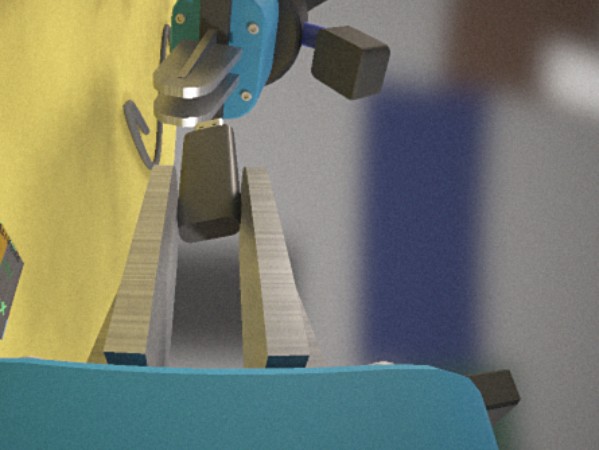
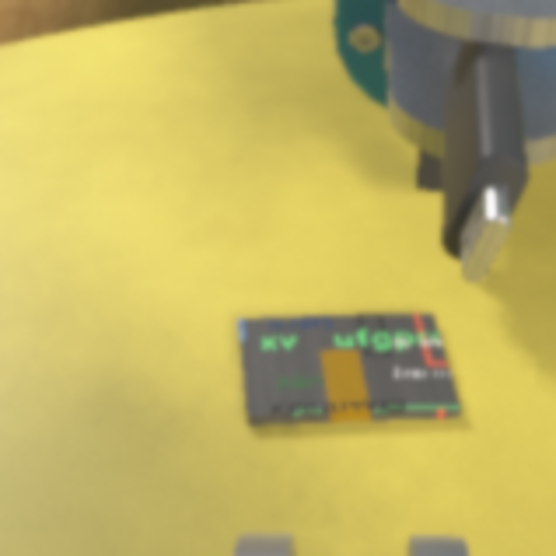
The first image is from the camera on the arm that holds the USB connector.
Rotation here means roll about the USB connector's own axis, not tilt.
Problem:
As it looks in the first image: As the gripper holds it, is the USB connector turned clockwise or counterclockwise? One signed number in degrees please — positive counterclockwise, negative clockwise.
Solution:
15
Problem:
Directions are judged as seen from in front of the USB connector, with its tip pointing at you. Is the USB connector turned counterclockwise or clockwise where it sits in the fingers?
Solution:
Clockwise
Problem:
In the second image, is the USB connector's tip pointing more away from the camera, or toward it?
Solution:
Toward
